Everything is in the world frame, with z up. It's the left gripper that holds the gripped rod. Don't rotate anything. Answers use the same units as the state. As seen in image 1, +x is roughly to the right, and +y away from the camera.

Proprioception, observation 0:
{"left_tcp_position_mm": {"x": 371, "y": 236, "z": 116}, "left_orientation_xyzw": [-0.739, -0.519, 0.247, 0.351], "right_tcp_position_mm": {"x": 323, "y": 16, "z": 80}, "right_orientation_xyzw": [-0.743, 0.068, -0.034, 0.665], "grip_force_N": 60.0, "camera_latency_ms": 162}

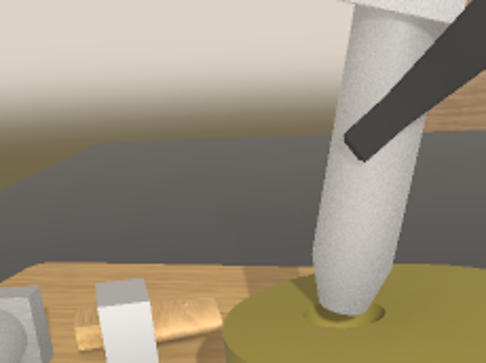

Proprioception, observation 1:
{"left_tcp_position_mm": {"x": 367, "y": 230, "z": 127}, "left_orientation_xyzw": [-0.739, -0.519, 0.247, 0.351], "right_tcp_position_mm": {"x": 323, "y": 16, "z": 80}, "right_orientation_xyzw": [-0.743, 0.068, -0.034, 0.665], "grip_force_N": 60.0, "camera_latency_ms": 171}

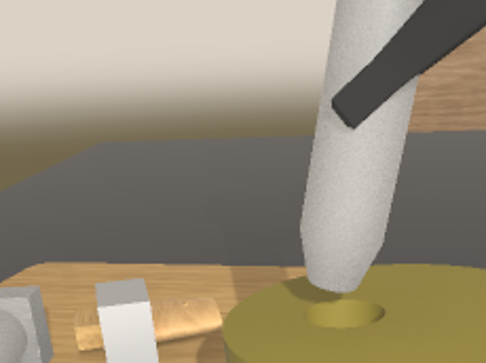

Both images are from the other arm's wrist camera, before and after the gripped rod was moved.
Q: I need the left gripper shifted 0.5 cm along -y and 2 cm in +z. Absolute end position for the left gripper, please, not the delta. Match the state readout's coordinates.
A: {"x": 367, "y": 225, "z": 147}

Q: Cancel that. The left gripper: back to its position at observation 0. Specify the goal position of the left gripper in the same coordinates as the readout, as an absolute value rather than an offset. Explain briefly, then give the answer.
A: Now at {"x": 367, "y": 230, "z": 127}
Move by {"x": 4, "y": 6, "z": -11}
x: 367 + 4 = 371
y: 230 + 6 = 236
z: 127 - 11 = 116
Final answer: {"x": 371, "y": 236, "z": 116}
